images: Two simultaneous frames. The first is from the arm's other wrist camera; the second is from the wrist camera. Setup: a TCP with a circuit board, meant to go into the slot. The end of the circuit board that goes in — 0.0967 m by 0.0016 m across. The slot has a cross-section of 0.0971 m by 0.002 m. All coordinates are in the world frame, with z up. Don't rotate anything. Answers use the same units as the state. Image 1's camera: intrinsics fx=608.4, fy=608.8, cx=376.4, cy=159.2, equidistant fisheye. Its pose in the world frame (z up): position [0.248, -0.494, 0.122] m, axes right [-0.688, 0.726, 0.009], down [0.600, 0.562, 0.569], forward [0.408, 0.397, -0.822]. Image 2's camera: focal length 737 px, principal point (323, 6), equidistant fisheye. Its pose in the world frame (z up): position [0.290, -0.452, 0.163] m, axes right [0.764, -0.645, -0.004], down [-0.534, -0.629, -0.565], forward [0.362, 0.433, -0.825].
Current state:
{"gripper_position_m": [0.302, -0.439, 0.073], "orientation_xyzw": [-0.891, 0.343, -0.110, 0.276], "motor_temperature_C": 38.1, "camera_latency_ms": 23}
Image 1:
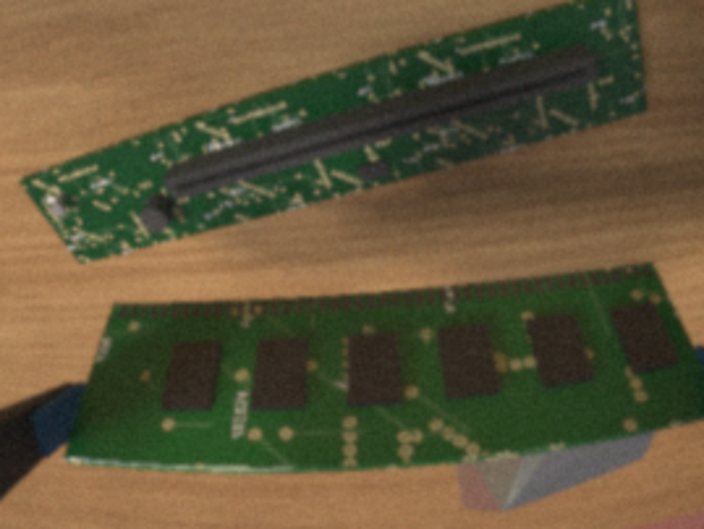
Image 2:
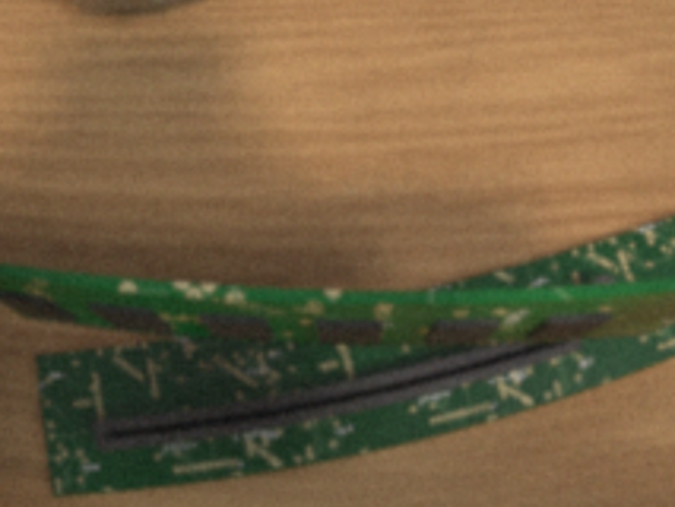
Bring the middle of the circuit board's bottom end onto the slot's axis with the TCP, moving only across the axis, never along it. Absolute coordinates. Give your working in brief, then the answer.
Now at [0.302, -0.439, 0.073]
Move by [-0.003, -0.005, 0.000]
x: 0.302 - 0.003 = 0.299
y: -0.439 - 0.005 = -0.444
z: 0.073 + 0.000 = 0.073
=> [0.299, -0.444, 0.073]
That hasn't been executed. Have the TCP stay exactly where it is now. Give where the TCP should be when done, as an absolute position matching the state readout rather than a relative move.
[0.302, -0.439, 0.073]
